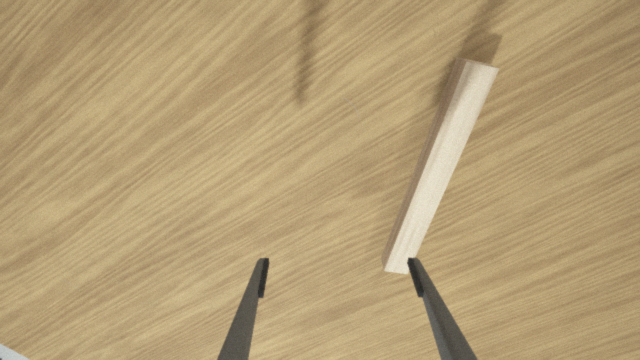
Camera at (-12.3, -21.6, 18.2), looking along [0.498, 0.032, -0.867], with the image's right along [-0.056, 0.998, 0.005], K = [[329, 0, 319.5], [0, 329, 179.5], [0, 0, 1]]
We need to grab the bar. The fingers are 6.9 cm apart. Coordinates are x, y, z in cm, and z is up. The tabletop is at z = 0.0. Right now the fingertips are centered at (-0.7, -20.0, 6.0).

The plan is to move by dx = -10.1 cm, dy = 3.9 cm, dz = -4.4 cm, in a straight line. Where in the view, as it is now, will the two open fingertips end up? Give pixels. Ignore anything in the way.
(360, 34) and (508, 34)

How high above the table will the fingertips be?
1.6 cm

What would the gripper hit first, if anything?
Nothing

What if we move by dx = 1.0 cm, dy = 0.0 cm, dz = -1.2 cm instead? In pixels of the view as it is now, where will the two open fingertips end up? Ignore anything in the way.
(272, 258) and (398, 258)

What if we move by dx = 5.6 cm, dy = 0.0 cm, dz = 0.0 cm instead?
(271, 331) and (389, 331)
